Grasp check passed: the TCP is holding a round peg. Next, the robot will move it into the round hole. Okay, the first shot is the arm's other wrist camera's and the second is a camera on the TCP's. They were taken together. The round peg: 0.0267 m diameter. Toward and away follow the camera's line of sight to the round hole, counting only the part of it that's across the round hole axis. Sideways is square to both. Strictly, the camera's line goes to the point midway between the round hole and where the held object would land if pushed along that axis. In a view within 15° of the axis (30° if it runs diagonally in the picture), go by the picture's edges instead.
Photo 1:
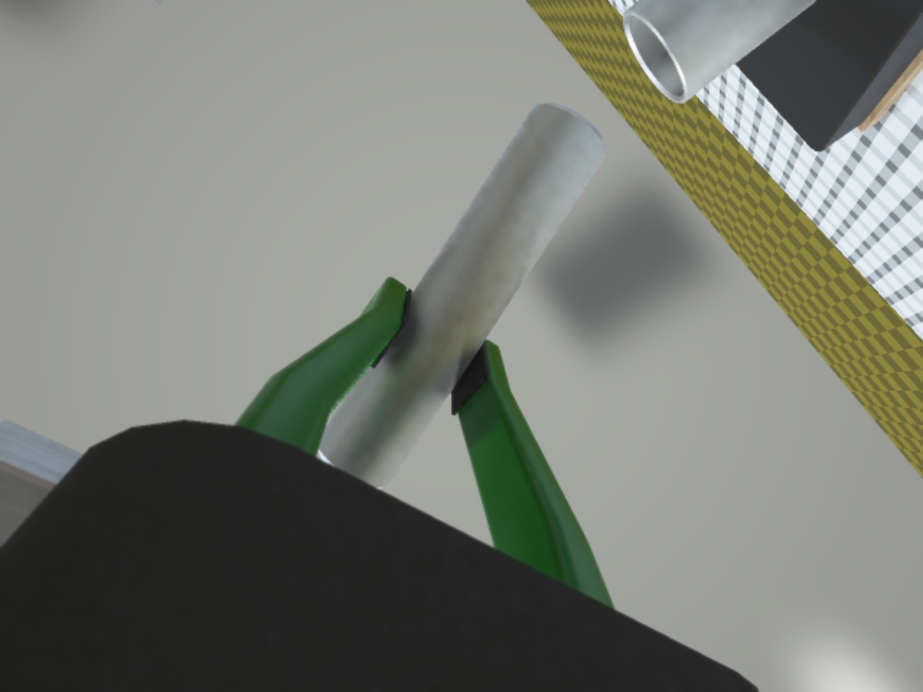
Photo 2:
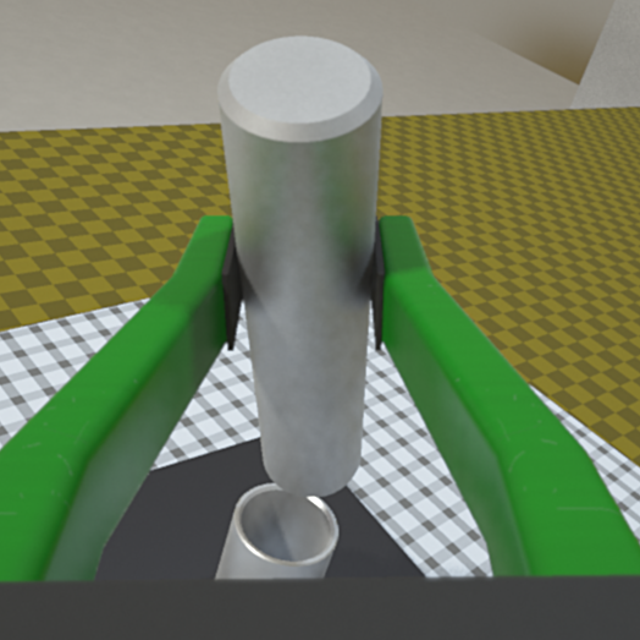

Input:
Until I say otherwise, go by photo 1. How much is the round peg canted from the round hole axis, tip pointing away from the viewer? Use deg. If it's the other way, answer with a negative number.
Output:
17
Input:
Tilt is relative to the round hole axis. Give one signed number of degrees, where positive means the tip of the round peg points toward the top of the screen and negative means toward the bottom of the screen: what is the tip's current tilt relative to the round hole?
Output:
18
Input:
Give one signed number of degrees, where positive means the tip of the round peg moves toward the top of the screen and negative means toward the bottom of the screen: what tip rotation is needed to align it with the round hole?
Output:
-18
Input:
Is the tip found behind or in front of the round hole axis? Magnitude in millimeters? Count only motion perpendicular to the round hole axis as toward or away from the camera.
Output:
in front, 4 mm
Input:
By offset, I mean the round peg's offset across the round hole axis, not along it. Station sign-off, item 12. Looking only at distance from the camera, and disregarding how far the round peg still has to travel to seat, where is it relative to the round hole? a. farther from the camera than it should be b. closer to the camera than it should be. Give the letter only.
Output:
b
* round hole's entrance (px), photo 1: [653, 59]
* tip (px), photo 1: [571, 128]
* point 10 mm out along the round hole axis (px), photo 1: [624, 82]
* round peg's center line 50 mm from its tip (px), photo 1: [481, 266]
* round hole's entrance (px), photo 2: [287, 521]
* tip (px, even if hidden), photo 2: [312, 455]
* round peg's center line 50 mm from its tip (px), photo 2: [308, 348]
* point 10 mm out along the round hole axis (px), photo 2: [295, 497]
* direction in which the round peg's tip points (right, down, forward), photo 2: [-0.02, 0.65, 0.76]
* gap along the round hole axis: 30 mm
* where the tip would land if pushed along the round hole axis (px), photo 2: [287, 531]
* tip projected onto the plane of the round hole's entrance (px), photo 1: [657, 58]
